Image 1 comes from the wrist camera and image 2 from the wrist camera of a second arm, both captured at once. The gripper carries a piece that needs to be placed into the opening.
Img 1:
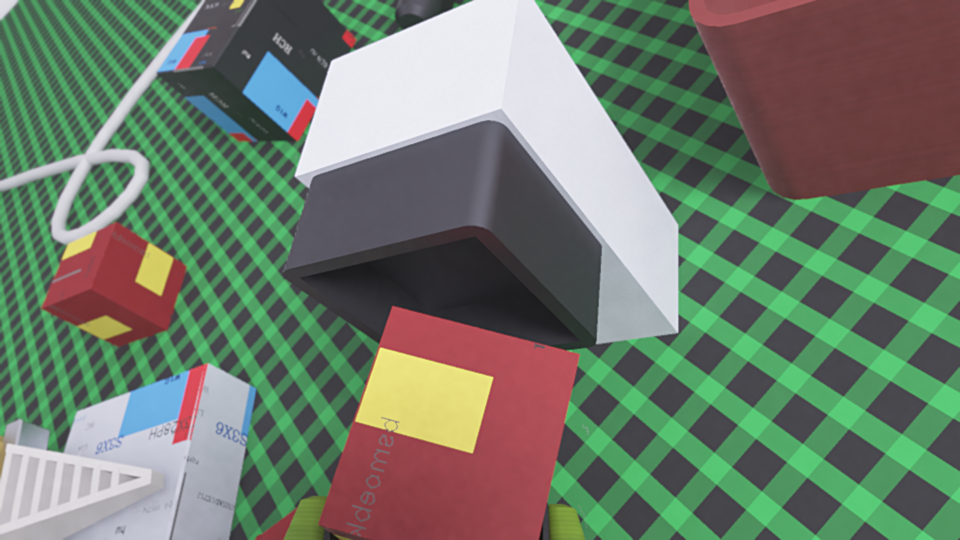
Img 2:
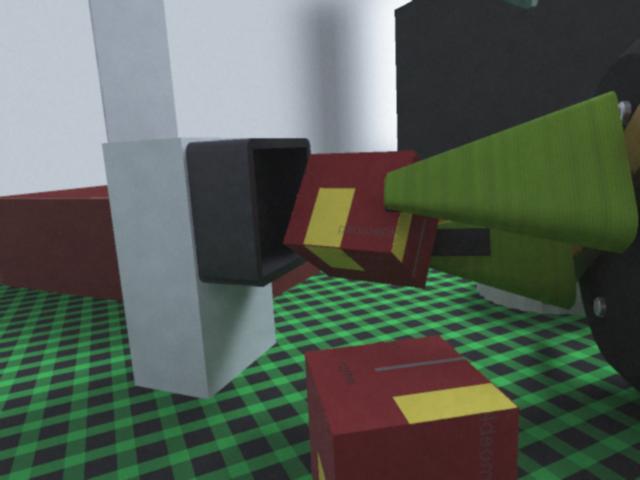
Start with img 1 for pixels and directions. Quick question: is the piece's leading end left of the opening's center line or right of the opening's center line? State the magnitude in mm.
8 mm right
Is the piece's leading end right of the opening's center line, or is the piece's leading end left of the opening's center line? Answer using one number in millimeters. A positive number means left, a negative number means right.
-8
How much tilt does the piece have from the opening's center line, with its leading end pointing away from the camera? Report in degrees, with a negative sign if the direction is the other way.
-6
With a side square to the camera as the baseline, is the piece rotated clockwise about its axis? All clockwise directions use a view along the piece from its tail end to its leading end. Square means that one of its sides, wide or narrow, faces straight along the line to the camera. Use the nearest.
no
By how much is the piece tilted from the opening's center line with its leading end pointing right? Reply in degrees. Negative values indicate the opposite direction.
7
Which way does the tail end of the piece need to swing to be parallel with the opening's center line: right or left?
right
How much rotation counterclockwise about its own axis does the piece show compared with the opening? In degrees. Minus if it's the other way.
-34
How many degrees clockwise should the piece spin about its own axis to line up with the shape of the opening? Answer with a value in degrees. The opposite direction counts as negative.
-34
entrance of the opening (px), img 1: (443, 310)
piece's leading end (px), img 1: (483, 360)
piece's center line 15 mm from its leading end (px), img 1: (457, 452)
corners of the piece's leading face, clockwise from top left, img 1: (392, 305), (579, 353), (558, 405), (406, 364)
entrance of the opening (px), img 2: (286, 206)
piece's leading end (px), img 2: (320, 218)
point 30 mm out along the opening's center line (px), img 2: (388, 206)
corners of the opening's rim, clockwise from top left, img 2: (252, 148), (307, 146), (312, 250), (262, 277)
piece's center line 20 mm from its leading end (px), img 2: (382, 221)
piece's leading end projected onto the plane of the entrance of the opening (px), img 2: (296, 218)
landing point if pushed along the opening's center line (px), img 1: (489, 317)
